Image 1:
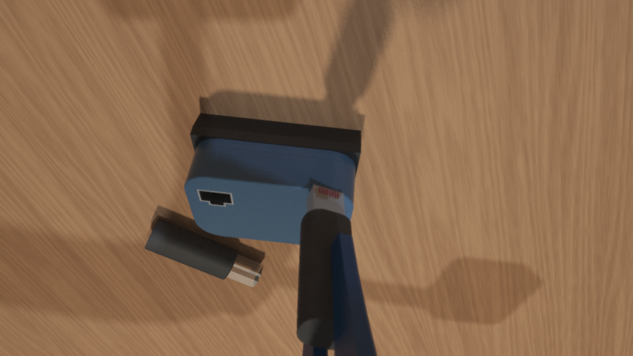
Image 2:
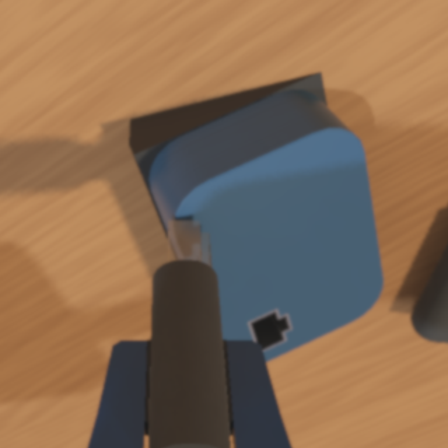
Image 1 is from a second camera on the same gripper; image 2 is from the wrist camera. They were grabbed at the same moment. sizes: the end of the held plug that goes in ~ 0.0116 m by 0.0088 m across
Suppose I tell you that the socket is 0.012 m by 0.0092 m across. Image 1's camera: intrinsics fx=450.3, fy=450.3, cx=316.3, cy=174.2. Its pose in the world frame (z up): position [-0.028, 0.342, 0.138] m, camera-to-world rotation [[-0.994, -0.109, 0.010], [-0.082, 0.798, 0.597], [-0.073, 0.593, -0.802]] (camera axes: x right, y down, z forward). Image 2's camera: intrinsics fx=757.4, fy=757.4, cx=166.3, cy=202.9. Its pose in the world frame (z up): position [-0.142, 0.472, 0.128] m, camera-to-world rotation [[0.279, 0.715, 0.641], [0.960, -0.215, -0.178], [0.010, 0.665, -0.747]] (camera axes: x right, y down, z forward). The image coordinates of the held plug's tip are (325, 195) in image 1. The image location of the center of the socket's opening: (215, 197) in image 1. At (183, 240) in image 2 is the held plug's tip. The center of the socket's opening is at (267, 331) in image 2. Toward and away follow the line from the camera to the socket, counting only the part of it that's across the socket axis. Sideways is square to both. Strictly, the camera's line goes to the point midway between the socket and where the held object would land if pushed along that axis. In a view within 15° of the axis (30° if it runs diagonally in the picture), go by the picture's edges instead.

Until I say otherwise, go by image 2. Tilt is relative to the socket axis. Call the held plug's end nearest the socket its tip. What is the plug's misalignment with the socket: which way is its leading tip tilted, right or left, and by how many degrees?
Right, 17 degrees
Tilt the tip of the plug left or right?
Left
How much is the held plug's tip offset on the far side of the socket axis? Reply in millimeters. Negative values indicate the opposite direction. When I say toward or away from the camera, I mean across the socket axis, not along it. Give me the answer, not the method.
-42.9
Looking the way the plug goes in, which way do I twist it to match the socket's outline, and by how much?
Counterclockwise, 17°
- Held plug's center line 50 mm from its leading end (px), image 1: (328, 312)
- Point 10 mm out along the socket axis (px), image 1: (209, 219)
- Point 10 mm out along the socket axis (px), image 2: (284, 360)
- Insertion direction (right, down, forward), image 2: [-0.31, -0.57, 0.77]
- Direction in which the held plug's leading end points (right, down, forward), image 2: [0.00, -0.61, 0.79]
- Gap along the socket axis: 1.2 mm
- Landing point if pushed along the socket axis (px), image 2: (181, 237)
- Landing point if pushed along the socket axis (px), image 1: (325, 192)
